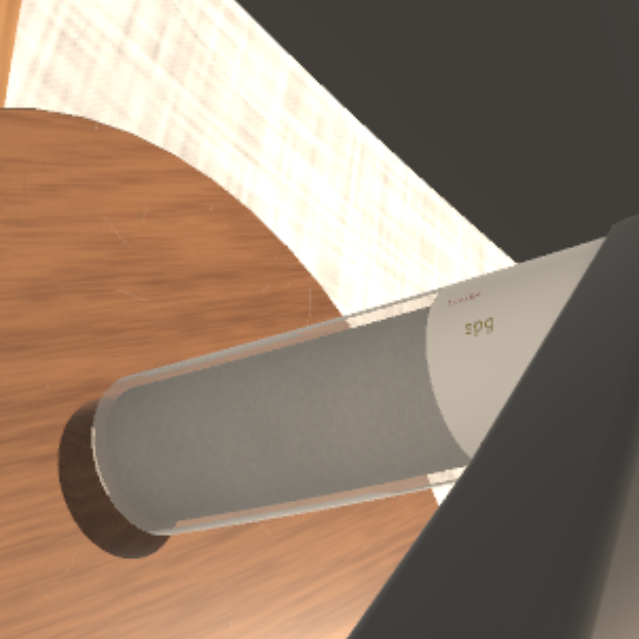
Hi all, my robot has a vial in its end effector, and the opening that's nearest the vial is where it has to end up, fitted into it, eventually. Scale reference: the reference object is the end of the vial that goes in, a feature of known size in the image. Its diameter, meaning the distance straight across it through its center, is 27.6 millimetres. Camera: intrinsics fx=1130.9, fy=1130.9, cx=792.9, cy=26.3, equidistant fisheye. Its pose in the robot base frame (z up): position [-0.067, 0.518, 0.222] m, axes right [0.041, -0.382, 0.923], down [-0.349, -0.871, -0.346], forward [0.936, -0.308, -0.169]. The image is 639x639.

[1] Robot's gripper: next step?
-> Swing the vial's rear end 2° toward the viewer, pivoting on its leading end. Move the vial 3 mm toward the bottom of the picture and 2 mm toward the viewer. Then guide it straight in.
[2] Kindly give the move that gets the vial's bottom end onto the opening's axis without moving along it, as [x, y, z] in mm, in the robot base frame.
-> [-3.0, -1.4, 0.0]
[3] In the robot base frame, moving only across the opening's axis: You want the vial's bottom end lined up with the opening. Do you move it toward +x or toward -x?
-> -x
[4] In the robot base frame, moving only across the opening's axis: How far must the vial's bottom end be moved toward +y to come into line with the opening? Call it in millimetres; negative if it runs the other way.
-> -1
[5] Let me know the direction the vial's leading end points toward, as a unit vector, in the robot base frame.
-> [-0.03, 0.03, -1.00]
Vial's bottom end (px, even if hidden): [148, 455]
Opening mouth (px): [121, 478]
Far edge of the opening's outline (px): [175, 465]
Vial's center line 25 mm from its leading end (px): [253, 432]
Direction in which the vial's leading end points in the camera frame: [-0.93, 0.33, 0.13]
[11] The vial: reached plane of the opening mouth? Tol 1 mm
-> No
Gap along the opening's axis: 7 mm
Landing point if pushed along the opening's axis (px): [124, 460]
